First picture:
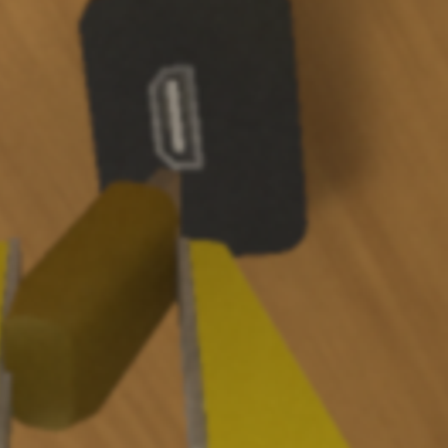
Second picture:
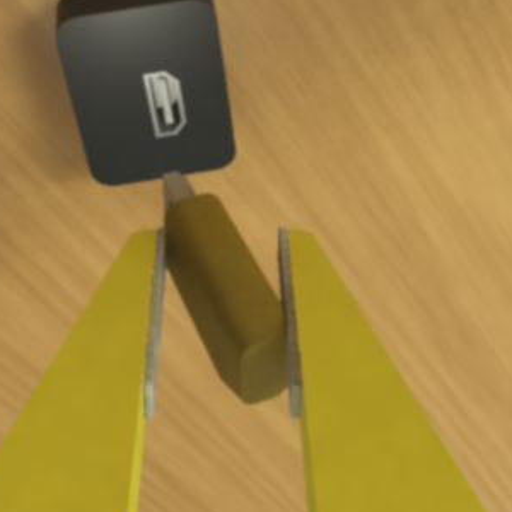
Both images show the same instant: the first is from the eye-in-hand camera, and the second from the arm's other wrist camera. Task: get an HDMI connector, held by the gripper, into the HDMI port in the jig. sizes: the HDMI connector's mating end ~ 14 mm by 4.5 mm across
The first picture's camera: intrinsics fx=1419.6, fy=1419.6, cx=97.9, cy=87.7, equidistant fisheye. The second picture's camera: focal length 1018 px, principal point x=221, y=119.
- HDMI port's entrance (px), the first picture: x=175, y=118
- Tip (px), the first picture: x=163, y=217
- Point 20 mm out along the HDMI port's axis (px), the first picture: x=167, y=168
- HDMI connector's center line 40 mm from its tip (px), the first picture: x=41, y=369
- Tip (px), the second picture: x=175, y=201
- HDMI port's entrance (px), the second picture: x=166, y=104
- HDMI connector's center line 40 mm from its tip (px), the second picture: x=262, y=365
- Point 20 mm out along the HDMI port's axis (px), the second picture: x=172, y=167
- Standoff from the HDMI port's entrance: 31.8 mm
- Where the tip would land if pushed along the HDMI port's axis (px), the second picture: x=164, y=96
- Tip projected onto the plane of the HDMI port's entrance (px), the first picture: x=176, y=131
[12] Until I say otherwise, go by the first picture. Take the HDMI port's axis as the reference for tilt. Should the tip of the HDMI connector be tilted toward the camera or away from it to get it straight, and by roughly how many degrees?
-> Away from the camera, 3.4°
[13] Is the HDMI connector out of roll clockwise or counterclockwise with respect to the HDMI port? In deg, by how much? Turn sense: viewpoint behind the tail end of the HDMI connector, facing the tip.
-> Clockwise, 6.8 deg
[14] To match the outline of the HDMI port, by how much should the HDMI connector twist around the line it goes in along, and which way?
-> Anticlockwise, 6.8°.
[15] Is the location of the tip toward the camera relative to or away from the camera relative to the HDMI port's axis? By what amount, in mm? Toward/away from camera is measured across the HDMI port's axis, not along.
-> Away, 2.0 mm
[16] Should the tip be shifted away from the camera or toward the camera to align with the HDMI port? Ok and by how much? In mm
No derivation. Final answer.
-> Toward, 2.0 mm
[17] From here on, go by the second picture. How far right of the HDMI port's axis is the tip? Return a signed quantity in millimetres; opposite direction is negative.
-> -0.1
